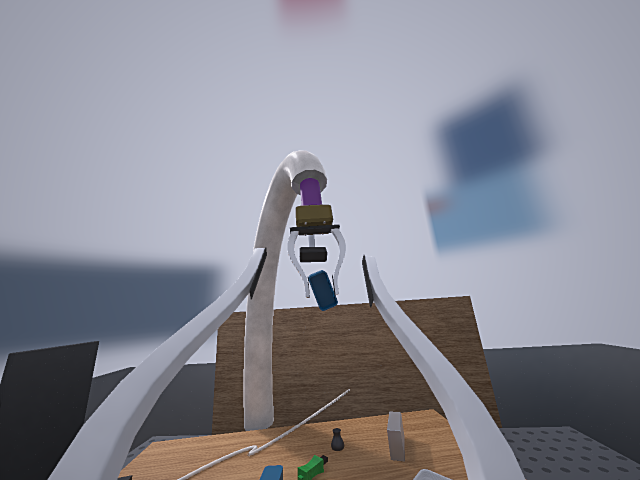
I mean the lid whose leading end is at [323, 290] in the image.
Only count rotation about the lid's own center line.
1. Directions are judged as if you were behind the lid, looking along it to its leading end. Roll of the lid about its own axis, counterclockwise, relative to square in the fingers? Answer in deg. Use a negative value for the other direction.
-17
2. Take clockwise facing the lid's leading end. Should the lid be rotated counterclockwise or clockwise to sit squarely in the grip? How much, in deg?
17° clockwise
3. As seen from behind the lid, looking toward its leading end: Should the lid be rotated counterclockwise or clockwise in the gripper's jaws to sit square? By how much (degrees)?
17° counterclockwise
